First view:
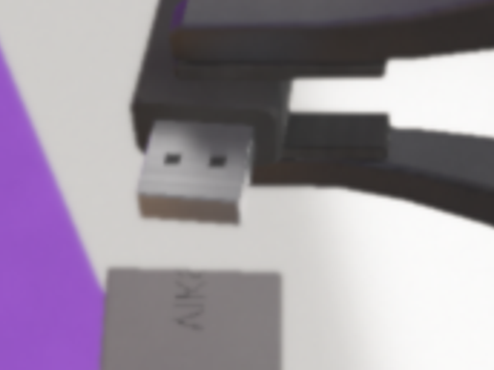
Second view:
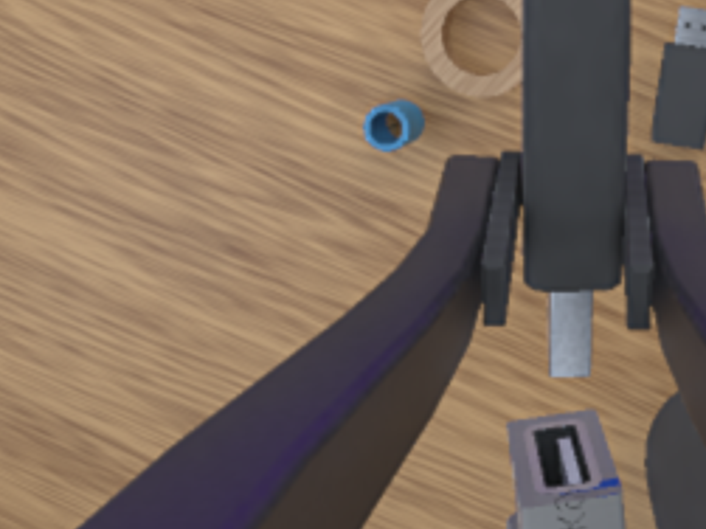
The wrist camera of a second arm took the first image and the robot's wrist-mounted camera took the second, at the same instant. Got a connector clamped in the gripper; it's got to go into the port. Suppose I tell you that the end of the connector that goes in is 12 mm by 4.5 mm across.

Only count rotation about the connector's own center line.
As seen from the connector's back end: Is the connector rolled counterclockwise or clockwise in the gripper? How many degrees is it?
counterclockwise, 4.1°
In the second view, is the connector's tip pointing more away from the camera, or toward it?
away
